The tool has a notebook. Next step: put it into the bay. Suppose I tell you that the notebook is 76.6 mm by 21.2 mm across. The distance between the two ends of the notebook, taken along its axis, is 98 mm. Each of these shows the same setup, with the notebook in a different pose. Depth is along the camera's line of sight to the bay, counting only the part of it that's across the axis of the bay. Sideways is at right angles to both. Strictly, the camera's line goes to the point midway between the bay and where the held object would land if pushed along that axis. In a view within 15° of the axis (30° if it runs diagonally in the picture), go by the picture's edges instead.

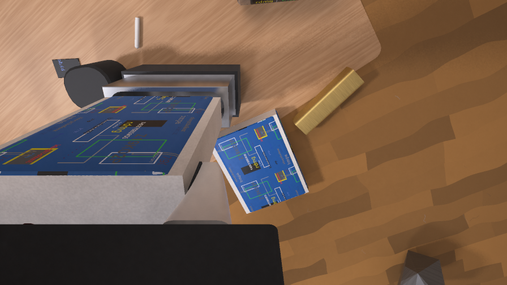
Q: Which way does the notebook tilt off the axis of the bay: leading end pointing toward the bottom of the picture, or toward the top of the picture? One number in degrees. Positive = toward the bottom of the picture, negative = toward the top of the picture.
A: 0.0
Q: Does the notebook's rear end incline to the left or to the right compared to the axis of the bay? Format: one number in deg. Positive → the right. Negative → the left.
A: 0.0
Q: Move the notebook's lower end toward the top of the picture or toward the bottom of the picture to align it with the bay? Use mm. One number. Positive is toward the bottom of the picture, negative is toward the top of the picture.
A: 0
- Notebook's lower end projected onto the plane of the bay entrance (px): (167, 108)

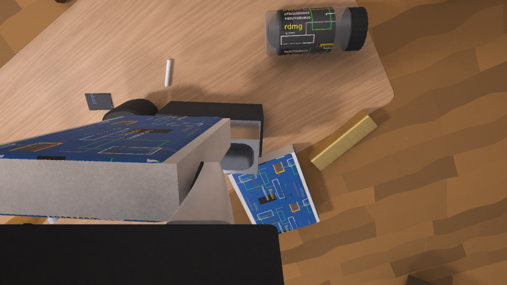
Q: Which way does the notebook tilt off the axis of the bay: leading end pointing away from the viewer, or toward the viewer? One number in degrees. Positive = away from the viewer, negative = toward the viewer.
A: 6.9
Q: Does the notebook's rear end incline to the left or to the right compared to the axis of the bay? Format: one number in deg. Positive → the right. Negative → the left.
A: -9.1
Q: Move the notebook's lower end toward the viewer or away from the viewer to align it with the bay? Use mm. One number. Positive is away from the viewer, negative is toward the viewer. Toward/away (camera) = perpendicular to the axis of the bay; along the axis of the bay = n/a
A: 13
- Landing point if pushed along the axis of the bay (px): (179, 126)

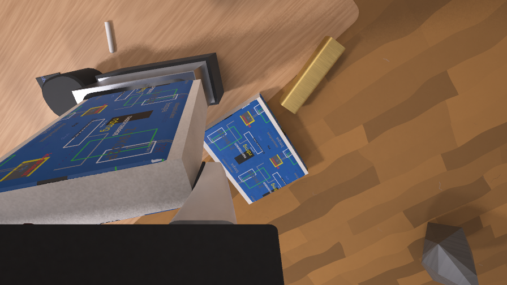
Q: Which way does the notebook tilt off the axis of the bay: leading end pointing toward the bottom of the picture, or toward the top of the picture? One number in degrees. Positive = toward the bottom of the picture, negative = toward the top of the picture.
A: -4.3
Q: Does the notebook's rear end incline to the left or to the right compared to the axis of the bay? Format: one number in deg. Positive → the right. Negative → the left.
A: 6.9
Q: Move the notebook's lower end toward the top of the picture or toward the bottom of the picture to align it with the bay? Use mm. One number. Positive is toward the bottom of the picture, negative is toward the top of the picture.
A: 1
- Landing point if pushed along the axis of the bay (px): (151, 100)

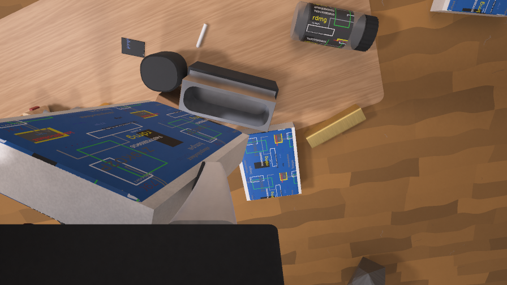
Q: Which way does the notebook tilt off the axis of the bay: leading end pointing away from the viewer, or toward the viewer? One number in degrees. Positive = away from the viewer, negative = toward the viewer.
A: 2.3
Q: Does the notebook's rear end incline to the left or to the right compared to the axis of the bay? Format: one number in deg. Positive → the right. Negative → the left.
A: -17.8
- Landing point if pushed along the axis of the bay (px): (208, 104)
